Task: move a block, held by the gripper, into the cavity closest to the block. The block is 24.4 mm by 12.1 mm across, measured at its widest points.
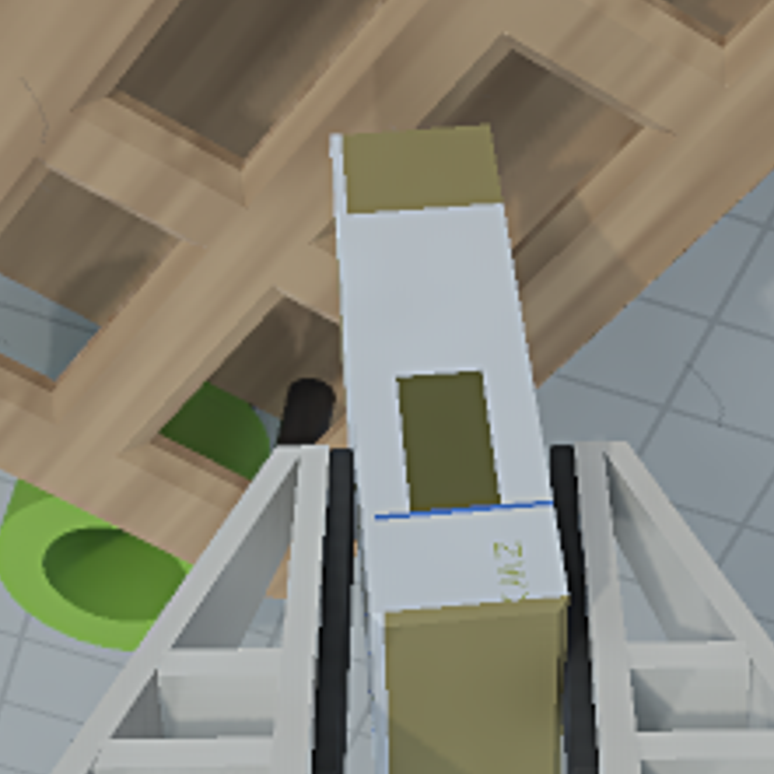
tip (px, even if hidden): [412, 239]
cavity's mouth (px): [488, 191]
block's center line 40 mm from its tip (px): [463, 667]
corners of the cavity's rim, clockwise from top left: [509, 60], [643, 138], [470, 310], [342, 240]
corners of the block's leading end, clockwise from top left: [339, 135], [480, 125], [479, 335], [349, 345]
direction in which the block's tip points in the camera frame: [-0.10, -0.60, 0.80]
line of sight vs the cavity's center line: 44 deg
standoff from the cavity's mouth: 5.1 mm
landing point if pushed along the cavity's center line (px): [420, 195]
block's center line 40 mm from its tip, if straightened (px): [330, 667]
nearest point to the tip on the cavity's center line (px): [482, 235]

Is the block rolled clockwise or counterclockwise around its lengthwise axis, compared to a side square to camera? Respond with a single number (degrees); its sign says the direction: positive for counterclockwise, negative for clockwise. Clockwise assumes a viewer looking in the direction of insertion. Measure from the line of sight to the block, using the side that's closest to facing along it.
-4

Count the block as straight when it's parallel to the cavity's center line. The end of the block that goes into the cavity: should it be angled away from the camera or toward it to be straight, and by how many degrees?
Toward the camera, 2°

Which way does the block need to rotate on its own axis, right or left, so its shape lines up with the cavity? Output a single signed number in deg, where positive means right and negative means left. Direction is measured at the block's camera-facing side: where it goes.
33

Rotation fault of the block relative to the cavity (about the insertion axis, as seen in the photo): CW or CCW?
CCW

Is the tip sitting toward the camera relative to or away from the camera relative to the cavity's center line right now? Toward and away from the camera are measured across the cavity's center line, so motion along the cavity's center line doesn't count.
away

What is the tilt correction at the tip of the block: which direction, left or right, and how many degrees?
Right, 12°
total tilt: 13 deg
